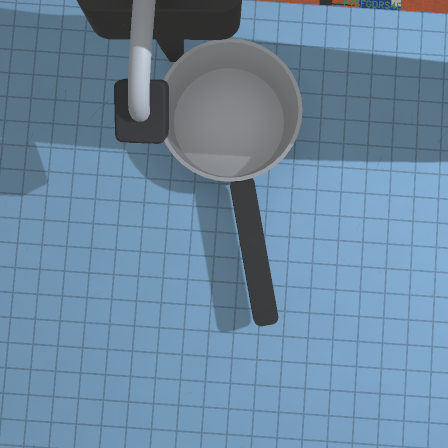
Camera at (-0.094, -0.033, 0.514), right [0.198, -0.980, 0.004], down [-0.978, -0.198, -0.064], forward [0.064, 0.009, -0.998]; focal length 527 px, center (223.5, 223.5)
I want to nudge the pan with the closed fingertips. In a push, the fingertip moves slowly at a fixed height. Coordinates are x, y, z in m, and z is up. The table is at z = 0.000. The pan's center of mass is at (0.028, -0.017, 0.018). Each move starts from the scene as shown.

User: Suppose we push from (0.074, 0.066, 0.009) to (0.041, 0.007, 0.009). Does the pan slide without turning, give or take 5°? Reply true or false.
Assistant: true

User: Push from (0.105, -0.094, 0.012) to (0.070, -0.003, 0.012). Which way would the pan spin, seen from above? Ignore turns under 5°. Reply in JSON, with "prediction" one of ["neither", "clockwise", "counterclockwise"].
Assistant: {"prediction": "counterclockwise"}

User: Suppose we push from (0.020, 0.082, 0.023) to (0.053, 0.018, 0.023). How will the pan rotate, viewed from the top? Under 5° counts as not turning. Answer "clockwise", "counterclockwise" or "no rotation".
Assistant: clockwise

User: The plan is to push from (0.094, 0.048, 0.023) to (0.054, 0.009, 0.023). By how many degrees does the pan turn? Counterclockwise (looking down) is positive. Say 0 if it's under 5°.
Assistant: 0

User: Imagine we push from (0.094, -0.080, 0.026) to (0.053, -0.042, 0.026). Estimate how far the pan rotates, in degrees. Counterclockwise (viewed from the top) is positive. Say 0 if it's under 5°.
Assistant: 0
